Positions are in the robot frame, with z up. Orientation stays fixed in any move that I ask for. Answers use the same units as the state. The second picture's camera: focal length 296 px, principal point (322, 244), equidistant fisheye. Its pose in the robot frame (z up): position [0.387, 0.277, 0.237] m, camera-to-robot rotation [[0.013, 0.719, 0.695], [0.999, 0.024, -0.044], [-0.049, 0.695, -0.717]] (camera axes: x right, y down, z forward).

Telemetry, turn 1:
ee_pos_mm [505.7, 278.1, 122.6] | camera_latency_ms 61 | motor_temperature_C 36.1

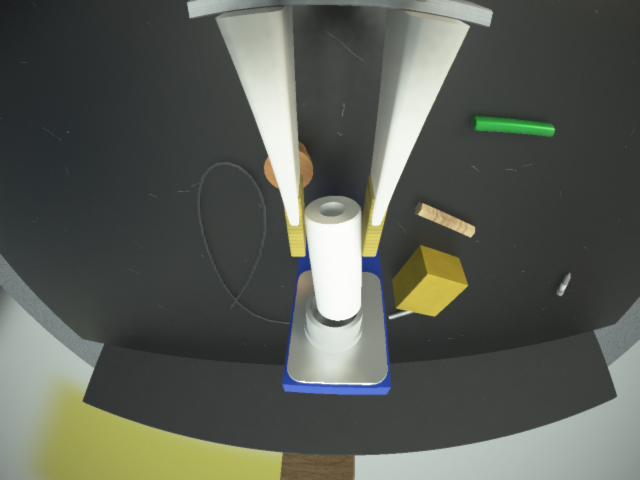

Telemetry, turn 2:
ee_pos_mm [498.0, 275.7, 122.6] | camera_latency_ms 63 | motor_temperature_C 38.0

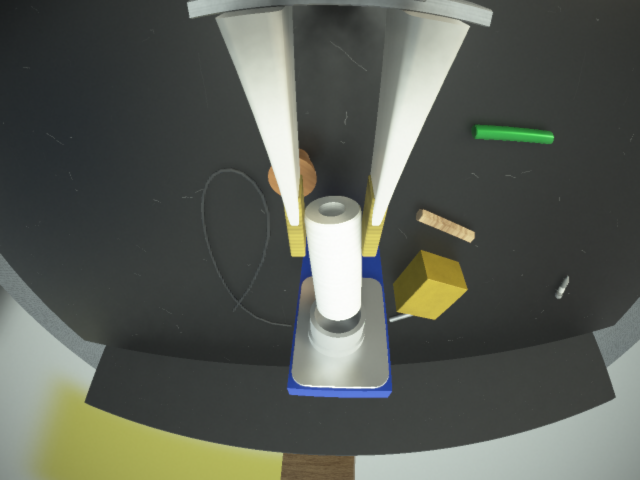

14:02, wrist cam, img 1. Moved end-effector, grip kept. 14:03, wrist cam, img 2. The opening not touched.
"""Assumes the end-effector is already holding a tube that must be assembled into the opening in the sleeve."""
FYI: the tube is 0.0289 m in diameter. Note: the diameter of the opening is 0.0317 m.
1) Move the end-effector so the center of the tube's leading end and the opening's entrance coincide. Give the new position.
[509.2, 275.4, 123.6]
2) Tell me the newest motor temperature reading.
38.0 C
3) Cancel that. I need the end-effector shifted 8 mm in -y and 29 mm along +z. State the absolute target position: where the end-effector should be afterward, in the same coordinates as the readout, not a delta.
[498.0, 267.7, 151.6]
